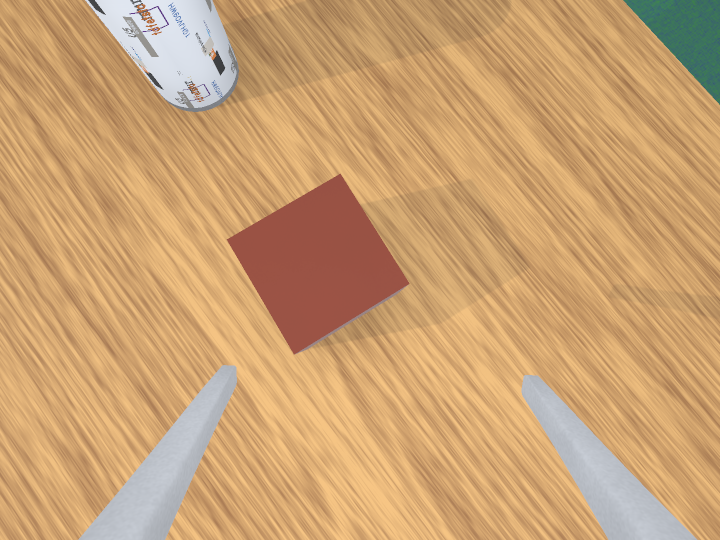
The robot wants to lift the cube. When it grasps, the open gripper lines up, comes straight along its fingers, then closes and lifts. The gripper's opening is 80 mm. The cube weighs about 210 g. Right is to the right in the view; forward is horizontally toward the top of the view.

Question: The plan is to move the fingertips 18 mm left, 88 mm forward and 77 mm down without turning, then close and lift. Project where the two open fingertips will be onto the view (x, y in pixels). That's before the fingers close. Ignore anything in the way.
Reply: (245, 169) and (414, 176)

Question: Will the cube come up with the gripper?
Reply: No
